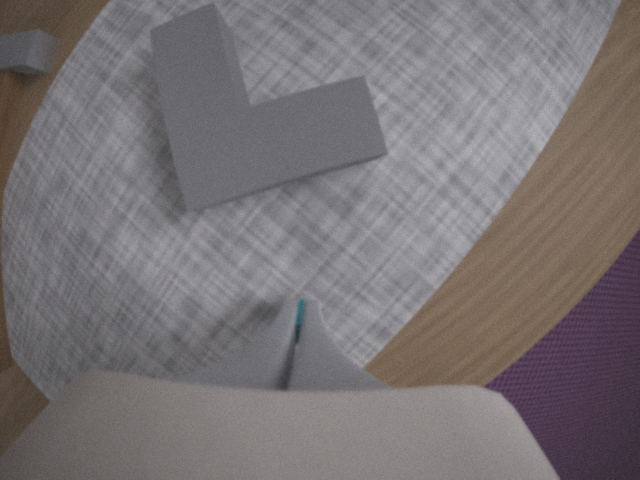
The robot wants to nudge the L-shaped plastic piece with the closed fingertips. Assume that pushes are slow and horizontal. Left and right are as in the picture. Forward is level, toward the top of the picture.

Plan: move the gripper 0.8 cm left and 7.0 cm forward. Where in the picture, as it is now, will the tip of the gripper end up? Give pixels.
(281, 138)

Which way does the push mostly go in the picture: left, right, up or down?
up

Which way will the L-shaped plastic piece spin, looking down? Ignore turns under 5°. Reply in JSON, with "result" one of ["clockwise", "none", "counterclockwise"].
{"result": "counterclockwise"}

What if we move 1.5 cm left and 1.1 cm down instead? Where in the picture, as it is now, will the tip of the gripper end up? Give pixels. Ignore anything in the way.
(270, 300)

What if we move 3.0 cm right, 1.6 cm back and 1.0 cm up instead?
(375, 353)
